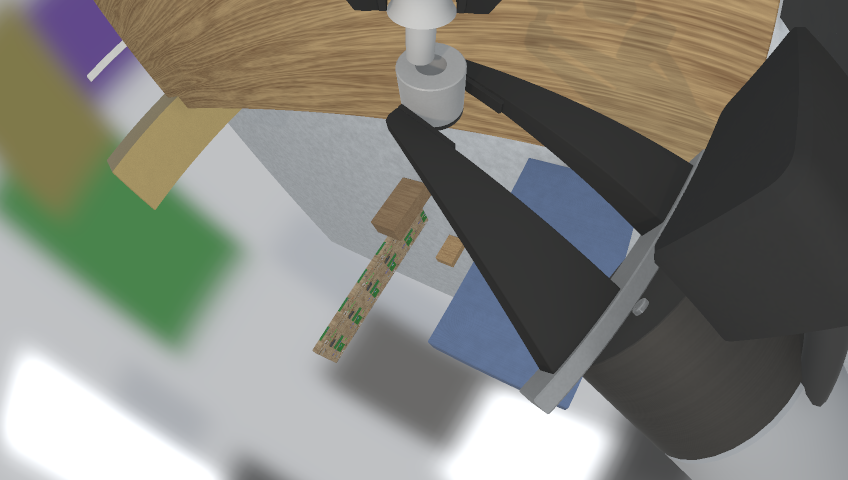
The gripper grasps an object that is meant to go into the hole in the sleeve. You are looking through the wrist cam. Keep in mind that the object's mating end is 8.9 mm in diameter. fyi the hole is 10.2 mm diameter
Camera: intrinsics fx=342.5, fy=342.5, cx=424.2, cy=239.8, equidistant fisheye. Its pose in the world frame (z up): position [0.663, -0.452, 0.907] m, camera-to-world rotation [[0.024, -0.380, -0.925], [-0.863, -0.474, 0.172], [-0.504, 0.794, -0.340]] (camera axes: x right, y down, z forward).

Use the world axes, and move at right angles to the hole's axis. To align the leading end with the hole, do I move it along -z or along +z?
-z
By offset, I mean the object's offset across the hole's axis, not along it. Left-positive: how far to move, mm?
-3.3 mm
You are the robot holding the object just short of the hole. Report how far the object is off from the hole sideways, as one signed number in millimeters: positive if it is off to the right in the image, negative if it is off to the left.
-3.3 mm
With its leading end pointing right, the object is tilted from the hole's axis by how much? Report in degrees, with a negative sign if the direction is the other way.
-4.5
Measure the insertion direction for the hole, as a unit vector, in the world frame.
[-0.99, 0.00, -0.14]
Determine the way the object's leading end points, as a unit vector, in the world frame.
[-0.99, 0.07, -0.10]
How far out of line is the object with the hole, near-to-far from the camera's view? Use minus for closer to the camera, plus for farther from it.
+0.9 mm
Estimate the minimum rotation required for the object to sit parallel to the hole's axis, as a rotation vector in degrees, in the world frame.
[-1, -2, 4]
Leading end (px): (420, 56)
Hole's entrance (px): (430, 64)
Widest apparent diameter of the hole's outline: 32 px
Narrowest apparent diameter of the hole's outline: 21 px
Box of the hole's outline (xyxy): [415, 53, 446, 75]
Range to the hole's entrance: 11.4 cm
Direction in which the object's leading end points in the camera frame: [-0.03, 0.27, 0.96]
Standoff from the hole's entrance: 3.1 mm
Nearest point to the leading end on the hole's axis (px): (430, 57)
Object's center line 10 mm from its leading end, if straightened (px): (418, 33)
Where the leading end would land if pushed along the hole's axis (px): (420, 63)
